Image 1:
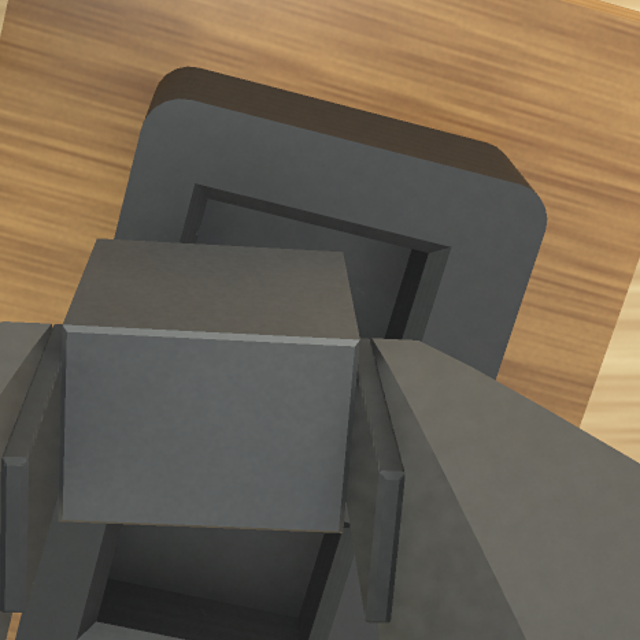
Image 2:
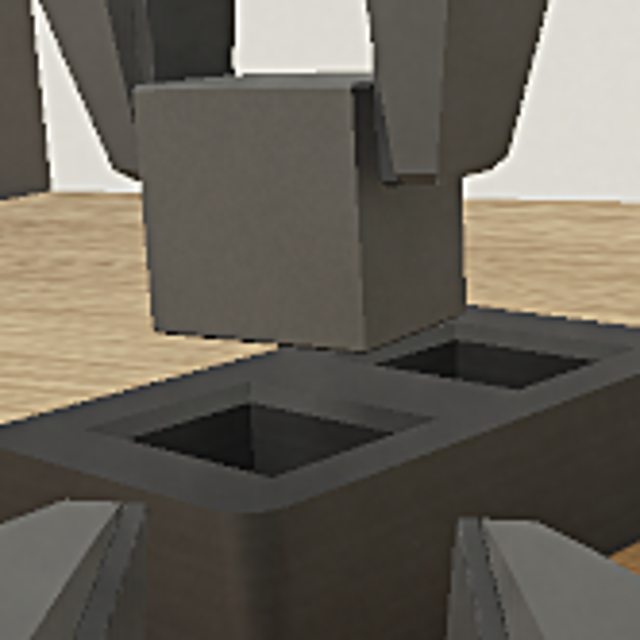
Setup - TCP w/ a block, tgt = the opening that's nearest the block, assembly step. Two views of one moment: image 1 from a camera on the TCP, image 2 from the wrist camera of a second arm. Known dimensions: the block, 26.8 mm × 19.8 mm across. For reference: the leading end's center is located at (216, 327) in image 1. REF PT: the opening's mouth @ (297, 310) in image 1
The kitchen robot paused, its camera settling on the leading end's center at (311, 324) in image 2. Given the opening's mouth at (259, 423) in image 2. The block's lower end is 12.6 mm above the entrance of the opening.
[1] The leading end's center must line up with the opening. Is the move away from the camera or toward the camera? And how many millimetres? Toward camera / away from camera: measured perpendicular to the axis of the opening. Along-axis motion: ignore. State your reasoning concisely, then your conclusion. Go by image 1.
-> Image 1: leading end at (216, 327), opening at (297, 310)
Image 2: leading end at (311, 324), opening at (259, 423)
Let g be the gap along the axis, d the offset away from image 1's camera, and s the offset to the right in image 1
s ≈ -9.5 mm
In image 1 it looks 1.0 mm out along the axis: 0.36 g + 0.93 d + 0.08 s = 1.0
In image 2 it looks 10.0 mm out along the axis: 0.96 g + 0.22 d + 0.15 s = 10.0
Solving: g = 12.6 mm, d = -3.0 mm
Answer: away, 3.0 mm

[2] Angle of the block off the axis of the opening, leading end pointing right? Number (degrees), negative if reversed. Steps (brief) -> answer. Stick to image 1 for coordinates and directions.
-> Leading end at (216, 327)
20 mm back along its center line: (209, 406)
If it were straight, that would be at (210, 405)
The difference has a component of 1.8 px left
At about 10.43 px/mm, that's 1.8 / 10.43 = 0.2 mm
Its back end leans asin(0.2 / 20) = 1° that way, so its leading end points right
Answer: 1

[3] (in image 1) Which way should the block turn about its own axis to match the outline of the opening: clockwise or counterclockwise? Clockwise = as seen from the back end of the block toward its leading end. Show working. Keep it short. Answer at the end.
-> Across its leading end, its midline runs from (99, 321) to (331, 333)
Matched to the opening, that would run from (102, 300) to (327, 354)
So it's rolled about 11° counterclockwise
Answer: clockwise

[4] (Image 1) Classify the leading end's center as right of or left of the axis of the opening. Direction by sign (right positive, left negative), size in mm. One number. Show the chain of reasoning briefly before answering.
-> Leading end at (216, 327), opening at (297, 310)
Gap along the axis ≈ 12.6 mm
Pushed straight in, it lands at (218, 289)
Its miss has a component of 78.5 px left
Scale that way ≈ 8.25 px/mm
Offset = 78.5 / 8.25 = 9.5 mm
Answer: -9.5
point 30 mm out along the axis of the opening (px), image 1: (308, 418)
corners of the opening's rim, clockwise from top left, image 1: (207, 203), (431, 258), (383, 411), (165, 361)
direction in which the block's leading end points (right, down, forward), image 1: [-0.05, -0.27, 0.96]
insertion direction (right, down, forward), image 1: [-0.06, -0.26, 0.96]
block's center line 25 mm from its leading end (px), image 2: (297, 86)
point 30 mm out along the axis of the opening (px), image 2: (238, 157)
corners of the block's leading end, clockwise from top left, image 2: (159, 333), (267, 299), (460, 316), (364, 354)
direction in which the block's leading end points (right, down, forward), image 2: [0.04, 0.97, 0.22]
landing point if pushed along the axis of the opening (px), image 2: (319, 438)

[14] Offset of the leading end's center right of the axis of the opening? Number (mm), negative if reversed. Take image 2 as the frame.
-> 6.4

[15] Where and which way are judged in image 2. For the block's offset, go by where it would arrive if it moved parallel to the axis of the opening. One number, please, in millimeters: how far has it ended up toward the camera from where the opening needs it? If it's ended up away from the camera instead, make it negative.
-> +7.6 mm

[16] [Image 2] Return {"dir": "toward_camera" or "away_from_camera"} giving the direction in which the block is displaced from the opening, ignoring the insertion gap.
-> {"dir": "toward_camera"}
